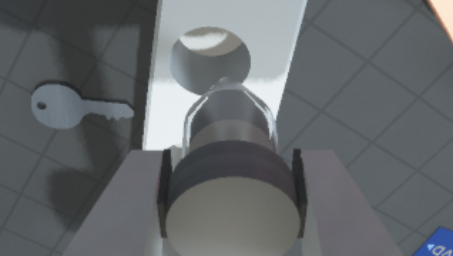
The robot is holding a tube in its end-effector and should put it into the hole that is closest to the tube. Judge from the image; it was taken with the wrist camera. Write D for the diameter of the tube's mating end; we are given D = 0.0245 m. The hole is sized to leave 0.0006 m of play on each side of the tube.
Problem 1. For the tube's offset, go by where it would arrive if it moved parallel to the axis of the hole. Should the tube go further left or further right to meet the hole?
left
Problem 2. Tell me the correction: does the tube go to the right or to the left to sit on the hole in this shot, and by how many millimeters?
To the left, 5.7 millimeters
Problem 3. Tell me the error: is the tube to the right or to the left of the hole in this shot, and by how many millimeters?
To the right, 5.7 millimeters
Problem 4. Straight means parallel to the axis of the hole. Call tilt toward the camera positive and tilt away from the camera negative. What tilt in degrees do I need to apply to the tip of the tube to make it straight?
+2°
